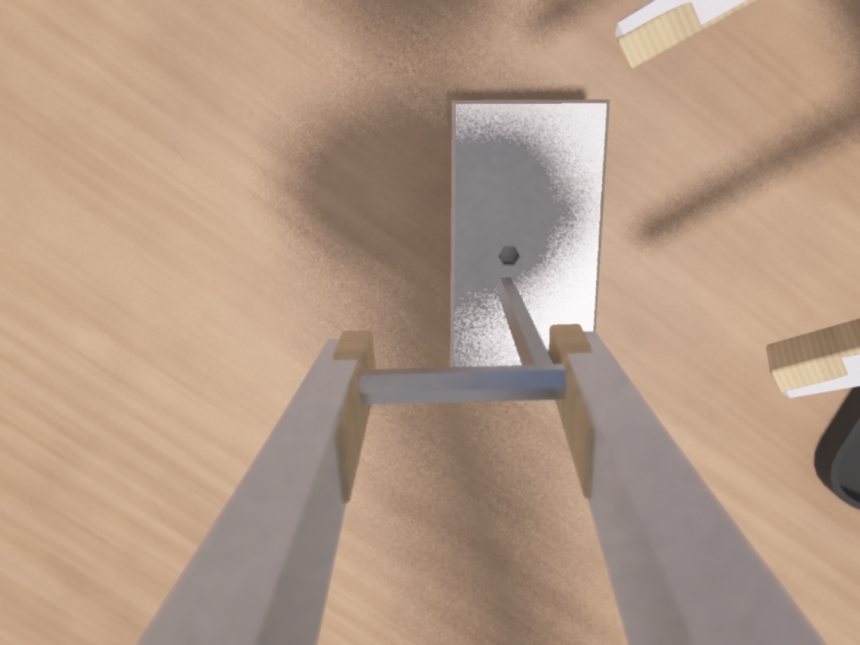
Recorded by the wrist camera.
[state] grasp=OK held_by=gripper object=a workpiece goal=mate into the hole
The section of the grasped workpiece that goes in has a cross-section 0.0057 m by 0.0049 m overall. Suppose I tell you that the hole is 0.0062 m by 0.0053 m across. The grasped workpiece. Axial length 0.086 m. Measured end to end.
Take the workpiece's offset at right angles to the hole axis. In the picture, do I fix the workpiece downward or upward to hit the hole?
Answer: Fix it upward in the picture.

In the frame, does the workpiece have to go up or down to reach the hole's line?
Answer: It has to go up in the frame.

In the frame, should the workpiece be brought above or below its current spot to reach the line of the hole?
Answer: Above

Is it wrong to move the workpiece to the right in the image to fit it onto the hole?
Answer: No

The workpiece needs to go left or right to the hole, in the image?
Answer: Right
